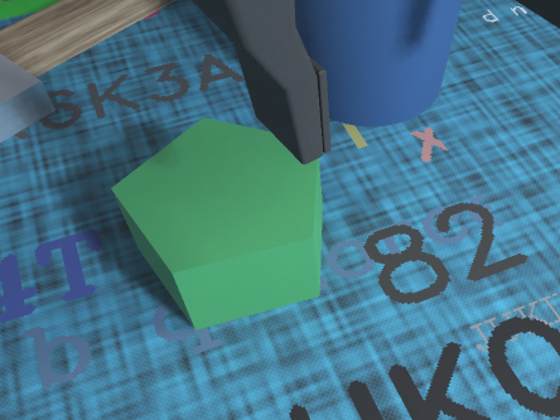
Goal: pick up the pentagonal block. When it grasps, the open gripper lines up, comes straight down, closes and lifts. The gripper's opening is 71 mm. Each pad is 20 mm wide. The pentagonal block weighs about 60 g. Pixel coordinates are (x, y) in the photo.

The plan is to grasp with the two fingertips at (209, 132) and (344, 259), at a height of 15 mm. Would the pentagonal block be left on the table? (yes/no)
no
